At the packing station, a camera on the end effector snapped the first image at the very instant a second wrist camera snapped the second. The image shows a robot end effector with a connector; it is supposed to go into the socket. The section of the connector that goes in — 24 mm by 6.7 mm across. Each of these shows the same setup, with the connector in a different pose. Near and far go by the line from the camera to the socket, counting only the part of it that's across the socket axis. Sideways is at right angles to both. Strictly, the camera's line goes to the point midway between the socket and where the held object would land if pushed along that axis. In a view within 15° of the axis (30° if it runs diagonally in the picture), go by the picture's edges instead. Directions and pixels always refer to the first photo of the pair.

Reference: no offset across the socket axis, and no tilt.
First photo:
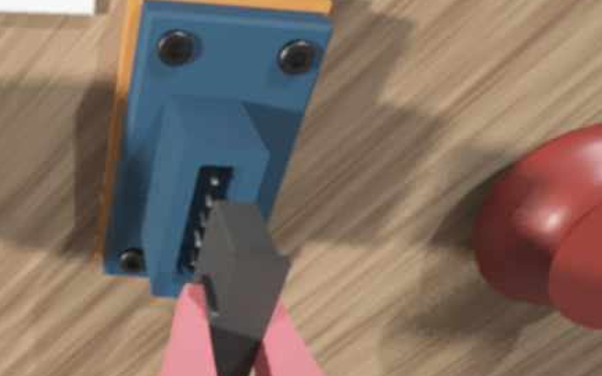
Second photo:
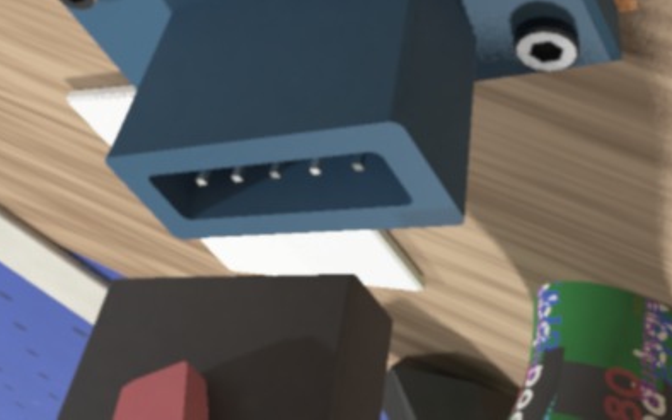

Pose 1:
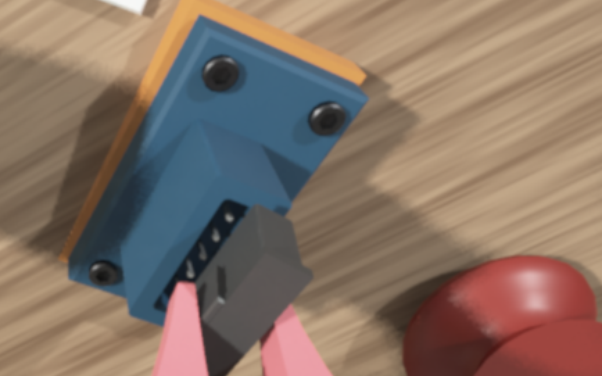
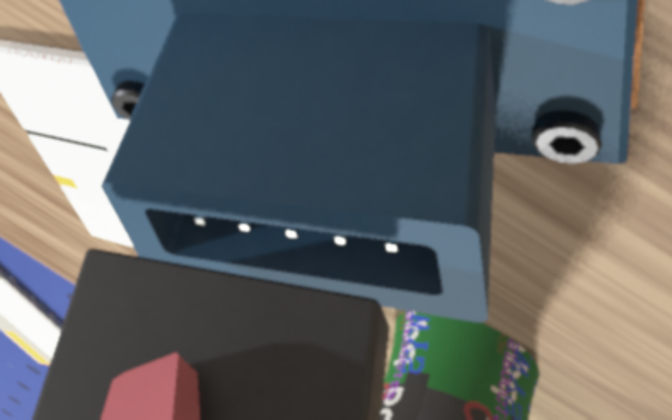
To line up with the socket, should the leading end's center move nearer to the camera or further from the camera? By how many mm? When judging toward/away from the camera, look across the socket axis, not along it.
Further, 0.9 mm

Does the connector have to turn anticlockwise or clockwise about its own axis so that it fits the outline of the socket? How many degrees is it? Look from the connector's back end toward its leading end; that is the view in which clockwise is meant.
Anticlockwise, 2°

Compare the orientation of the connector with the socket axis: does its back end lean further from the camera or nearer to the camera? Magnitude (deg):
Nearer, 8°

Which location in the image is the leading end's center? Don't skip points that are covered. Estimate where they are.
(229, 269)

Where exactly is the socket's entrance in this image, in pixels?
(205, 263)

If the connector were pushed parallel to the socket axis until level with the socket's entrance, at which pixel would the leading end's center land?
(224, 252)

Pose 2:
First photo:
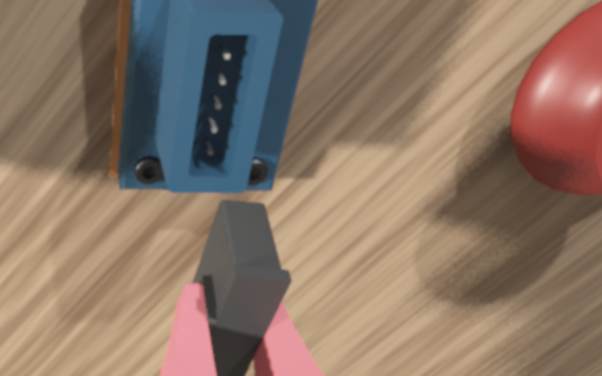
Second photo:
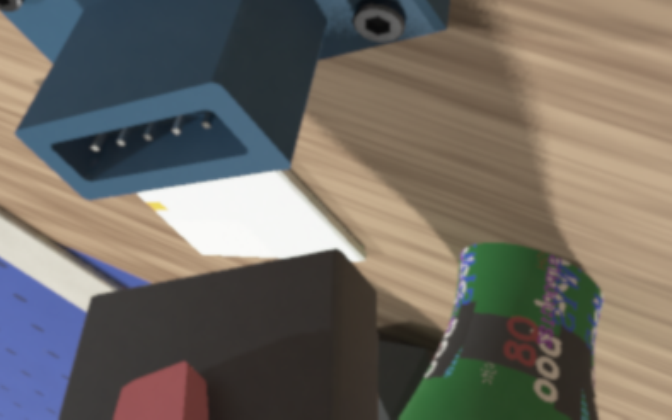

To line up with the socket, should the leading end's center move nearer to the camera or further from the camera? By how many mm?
Nearer, 15.4 mm

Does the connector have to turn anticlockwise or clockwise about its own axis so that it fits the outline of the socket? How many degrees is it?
Anticlockwise, 4°

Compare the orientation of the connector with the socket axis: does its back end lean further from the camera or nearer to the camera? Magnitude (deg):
Further, 6°

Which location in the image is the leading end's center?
(221, 257)

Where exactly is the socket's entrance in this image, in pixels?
(220, 110)

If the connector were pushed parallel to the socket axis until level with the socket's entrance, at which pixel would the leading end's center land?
(203, 201)

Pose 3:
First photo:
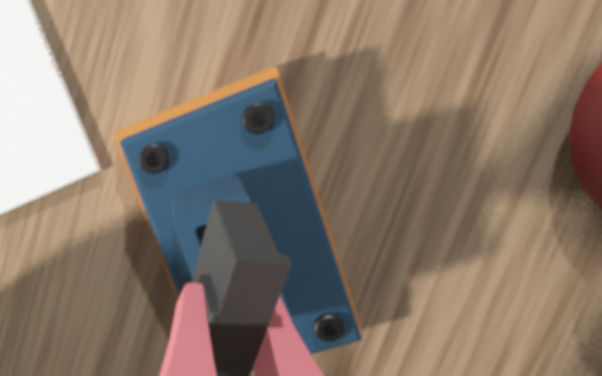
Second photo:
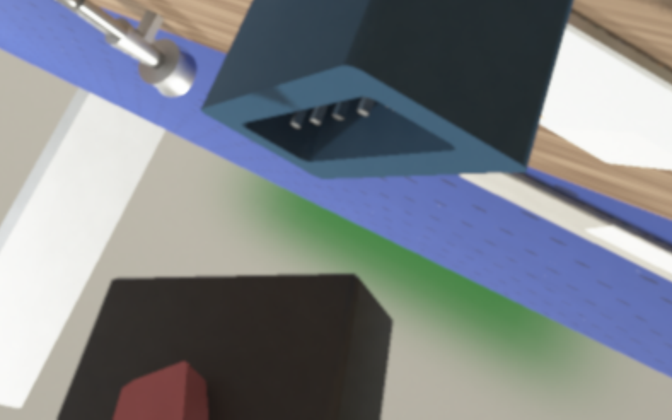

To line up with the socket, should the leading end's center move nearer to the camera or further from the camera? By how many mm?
Further, 8.3 mm

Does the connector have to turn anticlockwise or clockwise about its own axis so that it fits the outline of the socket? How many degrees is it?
Anticlockwise, 29°

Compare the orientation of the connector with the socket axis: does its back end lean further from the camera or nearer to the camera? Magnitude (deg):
Further, 22°

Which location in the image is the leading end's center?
(216, 264)

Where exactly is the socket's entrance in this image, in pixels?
(236, 284)

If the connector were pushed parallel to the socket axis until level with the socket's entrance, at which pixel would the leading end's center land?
(212, 243)

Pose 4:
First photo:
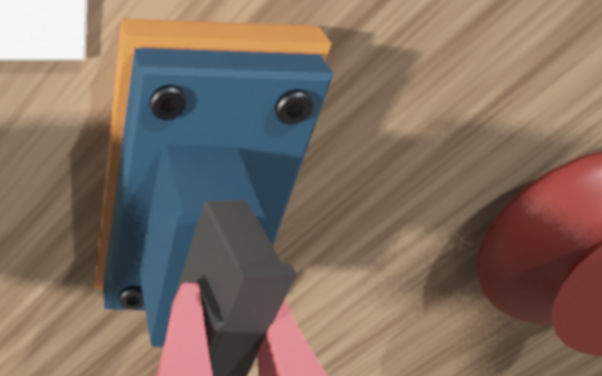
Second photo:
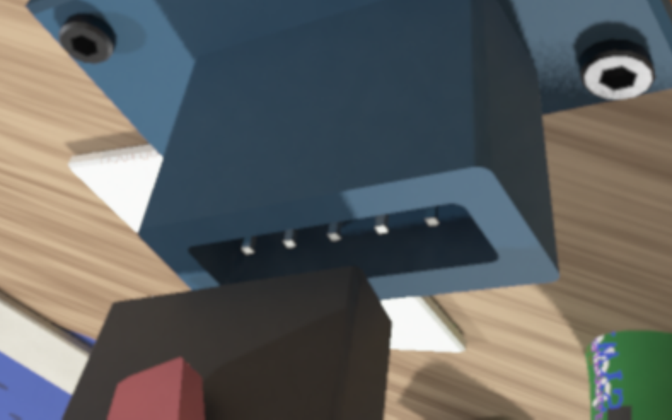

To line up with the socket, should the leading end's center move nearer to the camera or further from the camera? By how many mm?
Further, 9.0 mm

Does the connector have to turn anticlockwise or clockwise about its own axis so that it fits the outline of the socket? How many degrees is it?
Anticlockwise, 2°

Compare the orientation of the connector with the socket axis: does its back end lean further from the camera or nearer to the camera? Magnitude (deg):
Further, 6°

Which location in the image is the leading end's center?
(205, 258)

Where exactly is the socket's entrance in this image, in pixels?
(203, 287)

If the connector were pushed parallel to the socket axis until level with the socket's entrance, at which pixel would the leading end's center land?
(202, 247)

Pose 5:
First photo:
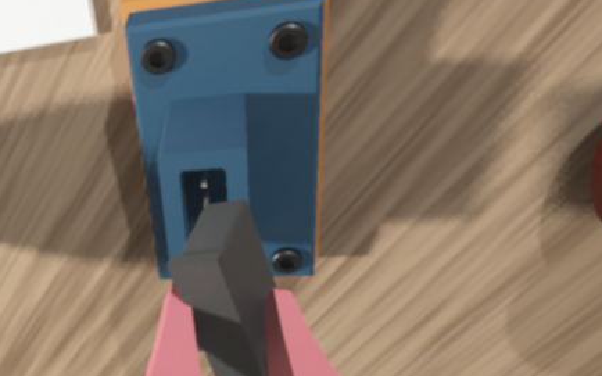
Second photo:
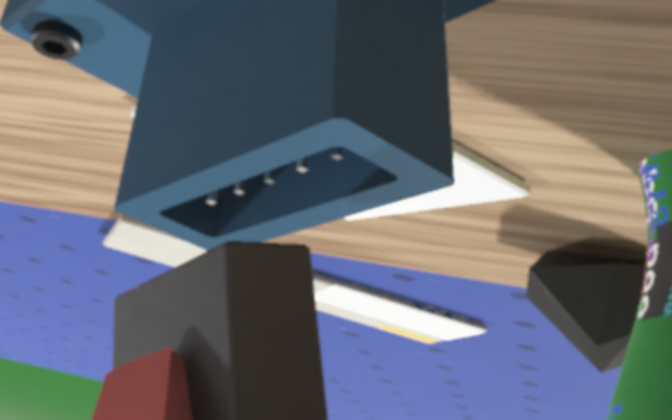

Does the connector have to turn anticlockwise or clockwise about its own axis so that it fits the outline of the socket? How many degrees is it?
Clockwise, 15°

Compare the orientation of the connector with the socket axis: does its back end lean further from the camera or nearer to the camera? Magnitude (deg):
Further, 1°

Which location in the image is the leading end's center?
(247, 264)

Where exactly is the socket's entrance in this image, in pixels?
(207, 232)

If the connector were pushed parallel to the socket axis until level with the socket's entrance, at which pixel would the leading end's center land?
(247, 232)
